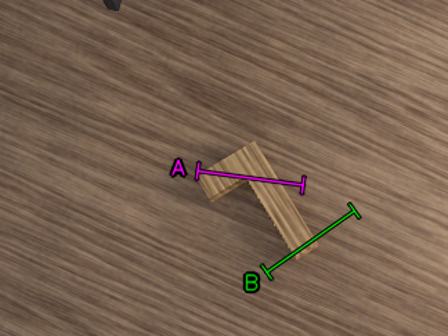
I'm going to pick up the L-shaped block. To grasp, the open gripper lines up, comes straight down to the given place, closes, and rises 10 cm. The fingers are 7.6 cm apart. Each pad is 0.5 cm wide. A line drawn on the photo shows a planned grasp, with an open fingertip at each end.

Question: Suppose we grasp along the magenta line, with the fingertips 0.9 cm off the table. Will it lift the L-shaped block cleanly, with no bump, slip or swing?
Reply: No
